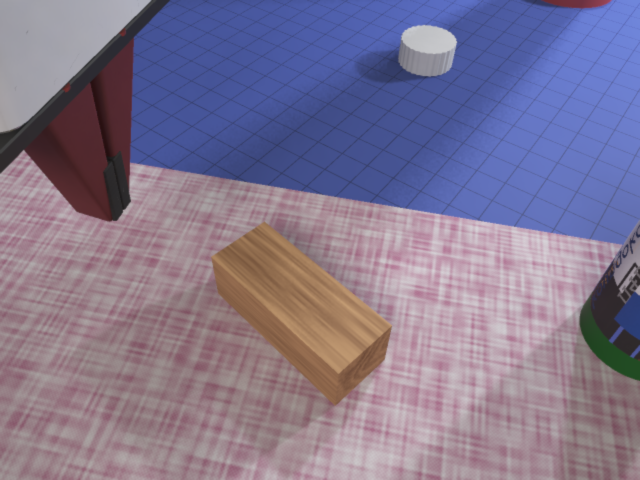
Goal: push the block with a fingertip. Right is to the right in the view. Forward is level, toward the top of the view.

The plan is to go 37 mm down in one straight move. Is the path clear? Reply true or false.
true
